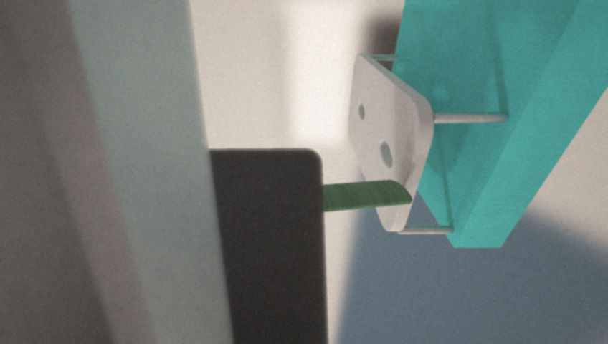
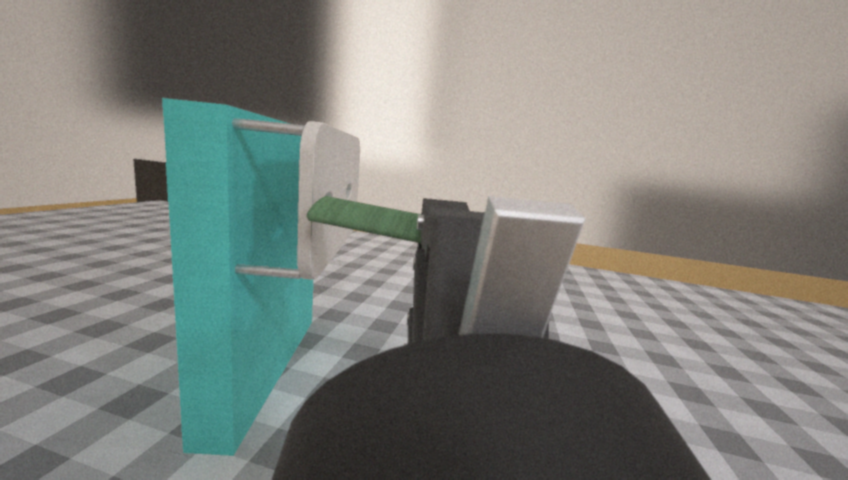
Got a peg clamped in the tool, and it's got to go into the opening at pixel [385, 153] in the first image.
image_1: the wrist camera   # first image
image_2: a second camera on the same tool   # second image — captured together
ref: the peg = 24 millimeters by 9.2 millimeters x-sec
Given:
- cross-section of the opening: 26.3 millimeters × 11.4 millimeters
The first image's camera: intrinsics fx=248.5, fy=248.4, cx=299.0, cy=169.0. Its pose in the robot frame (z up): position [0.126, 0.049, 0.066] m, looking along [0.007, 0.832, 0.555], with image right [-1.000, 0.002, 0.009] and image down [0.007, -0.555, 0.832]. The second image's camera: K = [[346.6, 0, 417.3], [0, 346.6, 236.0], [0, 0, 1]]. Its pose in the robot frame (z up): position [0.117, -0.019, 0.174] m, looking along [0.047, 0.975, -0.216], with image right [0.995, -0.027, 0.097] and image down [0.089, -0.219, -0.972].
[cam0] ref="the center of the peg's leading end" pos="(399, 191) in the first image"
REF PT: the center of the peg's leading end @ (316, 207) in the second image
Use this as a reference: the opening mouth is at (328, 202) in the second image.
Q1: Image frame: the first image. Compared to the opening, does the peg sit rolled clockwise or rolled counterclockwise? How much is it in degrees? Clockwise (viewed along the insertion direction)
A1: Counterclockwise, 15°
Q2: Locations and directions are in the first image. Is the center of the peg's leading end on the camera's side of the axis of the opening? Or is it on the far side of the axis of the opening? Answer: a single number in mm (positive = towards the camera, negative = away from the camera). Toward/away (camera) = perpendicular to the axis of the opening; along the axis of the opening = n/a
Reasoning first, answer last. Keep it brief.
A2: The first image: tip at (399, 191), opening at (385, 153)
The second image: tip at (316, 207), opening at (328, 202)
Let g be the gap along the axis, d the offset away from the first image's camera, and s the offset downward in the first image
s ≈ 21.3 mm
In the first image it looks -7.0 mm out along the axis: 0.95 g + 0.32 d - 0.02 s = -7.0
In the second image it looks 2.8 mm across the axis (down is positive): -0.67 d - 0.74 s = 2.8
Solving: g = 2.4 mm, d = -27.7 mm
Answer: 27.7
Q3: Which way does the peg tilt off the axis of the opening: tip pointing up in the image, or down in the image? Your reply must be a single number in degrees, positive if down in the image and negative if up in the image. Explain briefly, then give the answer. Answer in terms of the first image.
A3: Tip at (399, 191)
30 mm back along its center line: (344, 195)
If it were straight, that would be at (340, 191)
The difference has a component of 3.2 px down in the image
At about 2.0 px/mm, that's 3.2 / 2.0 = 1.6 mm
Its back end leans asin(1.6 / 30) = 3° that way, so its tip points up in the image
Answer: -3
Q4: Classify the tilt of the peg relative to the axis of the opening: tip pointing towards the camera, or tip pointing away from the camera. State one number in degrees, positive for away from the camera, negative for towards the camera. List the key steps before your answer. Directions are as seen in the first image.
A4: If it were straight, the peg would be seen about 69° from end-on
It's seen about 57° from end-on
Its back end leans 69 - 57 = 12° towards the camera, so its tip points away from the camera
Answer: 12
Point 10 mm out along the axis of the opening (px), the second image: (345, 204)
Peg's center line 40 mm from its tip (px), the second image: (396, 223)
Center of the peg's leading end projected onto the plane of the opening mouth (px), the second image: (312, 207)
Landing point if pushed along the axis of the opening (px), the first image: (404, 191)
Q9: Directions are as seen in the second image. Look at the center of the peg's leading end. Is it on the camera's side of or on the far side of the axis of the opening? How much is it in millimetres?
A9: Camera's side, 34.7 mm
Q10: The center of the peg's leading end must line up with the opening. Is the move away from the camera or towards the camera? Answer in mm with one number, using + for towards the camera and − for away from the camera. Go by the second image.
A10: -34.7
